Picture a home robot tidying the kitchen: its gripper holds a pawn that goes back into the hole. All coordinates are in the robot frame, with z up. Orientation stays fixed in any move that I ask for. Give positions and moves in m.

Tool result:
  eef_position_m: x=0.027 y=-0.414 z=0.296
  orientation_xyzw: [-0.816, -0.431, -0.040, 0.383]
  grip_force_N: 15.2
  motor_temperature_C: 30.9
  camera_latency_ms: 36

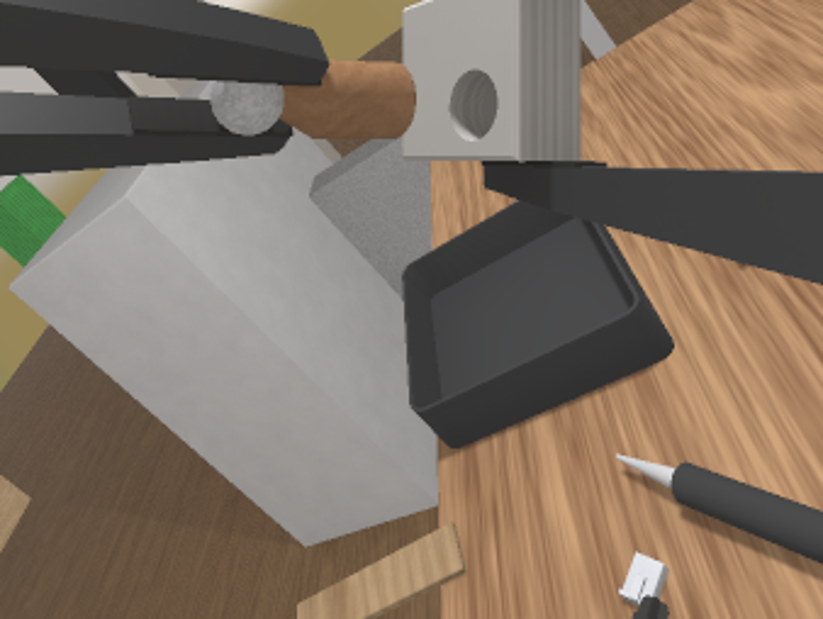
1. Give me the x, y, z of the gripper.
x=0.027 y=-0.414 z=0.296

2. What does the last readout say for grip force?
15.2 N

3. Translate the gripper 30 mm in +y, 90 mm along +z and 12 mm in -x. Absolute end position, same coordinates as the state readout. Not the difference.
x=0.015 y=-0.384 z=0.386
